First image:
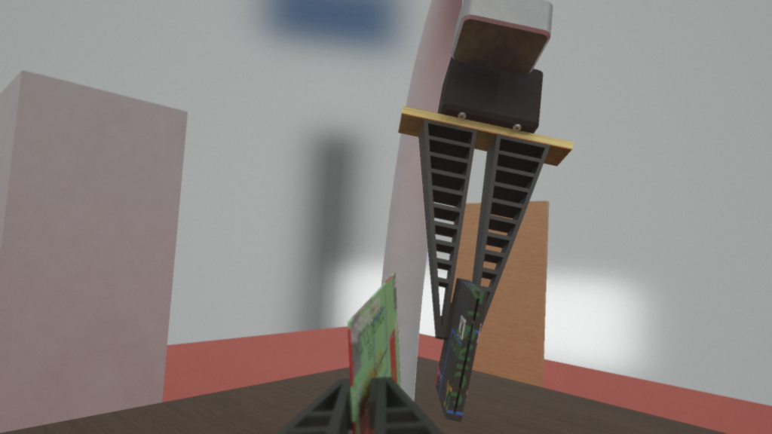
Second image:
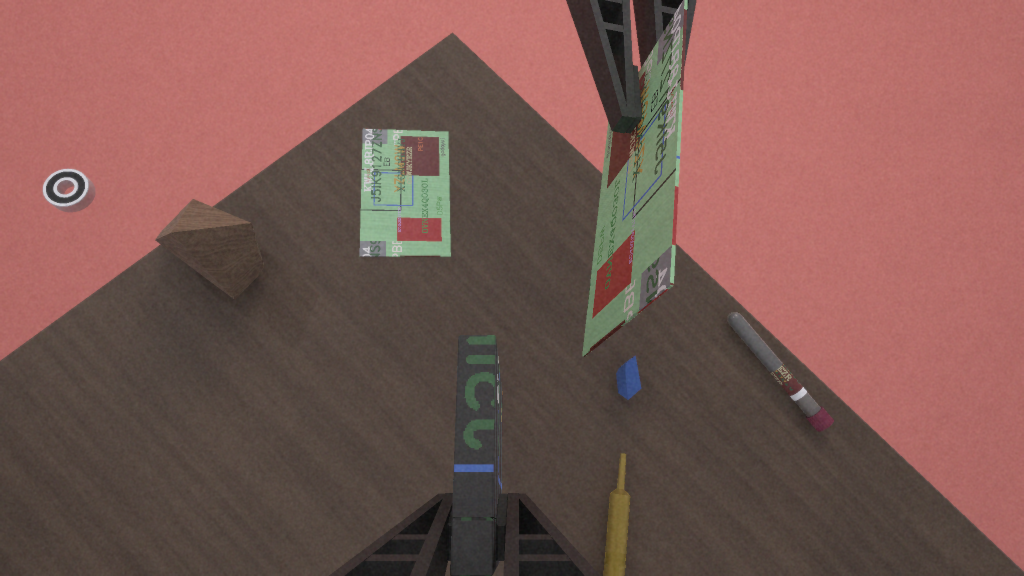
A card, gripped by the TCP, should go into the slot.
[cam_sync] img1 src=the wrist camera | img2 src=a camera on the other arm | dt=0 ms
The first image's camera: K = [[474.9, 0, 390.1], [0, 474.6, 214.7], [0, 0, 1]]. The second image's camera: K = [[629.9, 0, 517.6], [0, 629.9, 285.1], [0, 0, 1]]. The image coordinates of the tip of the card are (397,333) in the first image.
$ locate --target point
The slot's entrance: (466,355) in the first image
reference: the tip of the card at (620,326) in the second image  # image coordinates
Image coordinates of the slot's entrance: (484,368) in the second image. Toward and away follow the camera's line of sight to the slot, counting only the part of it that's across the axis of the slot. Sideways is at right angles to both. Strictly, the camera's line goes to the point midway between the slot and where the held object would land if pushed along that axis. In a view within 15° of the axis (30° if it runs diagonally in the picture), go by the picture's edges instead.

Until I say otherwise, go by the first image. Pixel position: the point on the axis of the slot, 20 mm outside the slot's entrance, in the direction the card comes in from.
(474,369)
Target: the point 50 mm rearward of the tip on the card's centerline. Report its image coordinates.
(377,374)
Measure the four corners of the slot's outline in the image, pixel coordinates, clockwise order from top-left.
(476,300), (479,300), (456,411), (453,411)
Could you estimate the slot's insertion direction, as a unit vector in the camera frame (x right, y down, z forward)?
[-0.01, 0.01, 1.00]
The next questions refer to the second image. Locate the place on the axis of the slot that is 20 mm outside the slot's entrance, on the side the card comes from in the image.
(485,294)
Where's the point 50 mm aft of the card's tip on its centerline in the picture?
(634,162)
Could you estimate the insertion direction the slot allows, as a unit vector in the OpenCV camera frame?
[0.00, 0.93, -0.36]
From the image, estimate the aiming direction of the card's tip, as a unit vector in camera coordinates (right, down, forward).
[-0.15, 0.90, -0.42]
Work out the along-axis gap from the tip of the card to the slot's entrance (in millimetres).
9.3 mm
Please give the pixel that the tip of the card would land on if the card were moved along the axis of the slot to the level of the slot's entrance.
(623,363)
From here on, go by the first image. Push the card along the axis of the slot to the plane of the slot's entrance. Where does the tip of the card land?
(396,328)
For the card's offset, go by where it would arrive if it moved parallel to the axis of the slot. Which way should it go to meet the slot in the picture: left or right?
Right
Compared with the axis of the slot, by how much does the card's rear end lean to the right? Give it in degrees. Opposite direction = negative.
-9
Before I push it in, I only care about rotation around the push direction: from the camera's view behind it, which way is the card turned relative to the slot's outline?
Counterclockwise
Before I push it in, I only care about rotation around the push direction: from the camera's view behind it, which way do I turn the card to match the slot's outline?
Clockwise
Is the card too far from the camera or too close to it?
Too close to the camera, by 23.1 mm.
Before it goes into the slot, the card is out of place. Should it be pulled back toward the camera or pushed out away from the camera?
Pushed out
